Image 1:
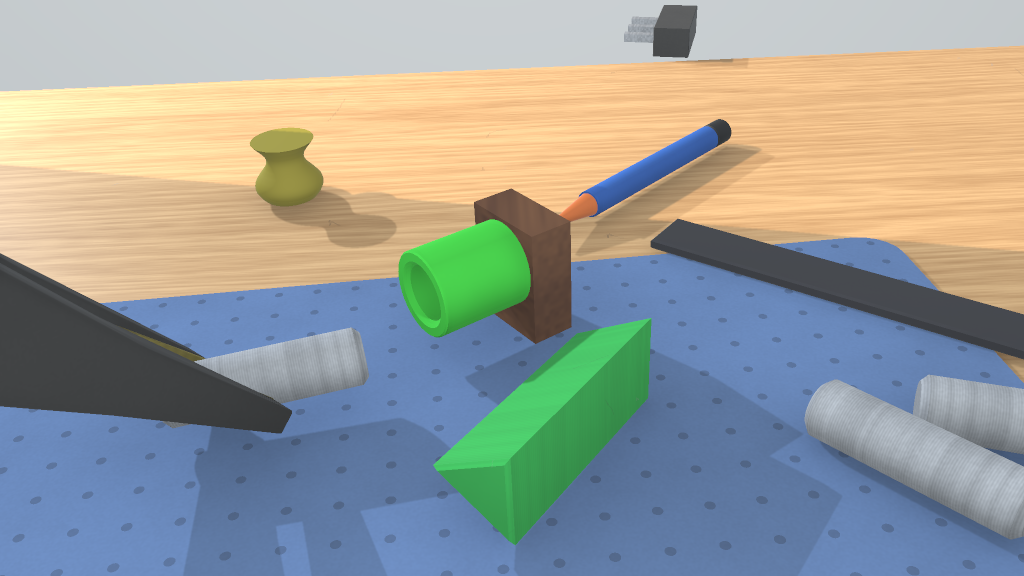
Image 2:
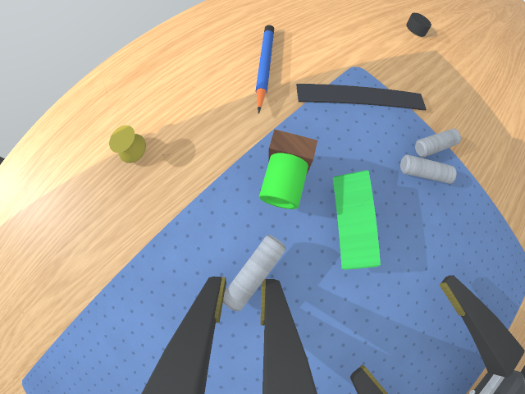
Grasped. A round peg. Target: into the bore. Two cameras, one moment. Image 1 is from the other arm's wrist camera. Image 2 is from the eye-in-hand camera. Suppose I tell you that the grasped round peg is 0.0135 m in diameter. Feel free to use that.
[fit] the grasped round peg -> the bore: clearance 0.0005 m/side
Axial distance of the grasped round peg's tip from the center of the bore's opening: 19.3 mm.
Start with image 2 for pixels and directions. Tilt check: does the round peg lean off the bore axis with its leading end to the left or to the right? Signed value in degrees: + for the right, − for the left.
20.7
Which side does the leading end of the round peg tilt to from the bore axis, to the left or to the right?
right
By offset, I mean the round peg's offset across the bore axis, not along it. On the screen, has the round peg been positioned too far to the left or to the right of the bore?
It has been positioned too far to the right.
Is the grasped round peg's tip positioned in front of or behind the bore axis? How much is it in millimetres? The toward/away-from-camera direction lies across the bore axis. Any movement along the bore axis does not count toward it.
behind, 6 mm
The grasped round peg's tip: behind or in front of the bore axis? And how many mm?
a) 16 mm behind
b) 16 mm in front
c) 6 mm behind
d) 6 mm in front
c
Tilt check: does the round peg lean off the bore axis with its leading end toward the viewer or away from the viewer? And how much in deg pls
toward, 2.0°
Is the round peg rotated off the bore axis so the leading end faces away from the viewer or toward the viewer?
toward
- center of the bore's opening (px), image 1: (421, 295)
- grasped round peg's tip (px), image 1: (364, 354)
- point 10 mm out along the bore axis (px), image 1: (385, 309)
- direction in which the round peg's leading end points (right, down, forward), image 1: [0.96, -0.21, 0.19]
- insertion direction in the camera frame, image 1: [0.80, -0.34, 0.49]
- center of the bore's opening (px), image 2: (278, 202)
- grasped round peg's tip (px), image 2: (277, 240)
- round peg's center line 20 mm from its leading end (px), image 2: (256, 269)
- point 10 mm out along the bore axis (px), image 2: (273, 220)
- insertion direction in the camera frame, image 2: [0.27, -0.94, 0.23]
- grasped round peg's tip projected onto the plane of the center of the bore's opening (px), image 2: (286, 207)
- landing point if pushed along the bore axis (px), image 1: (434, 324)
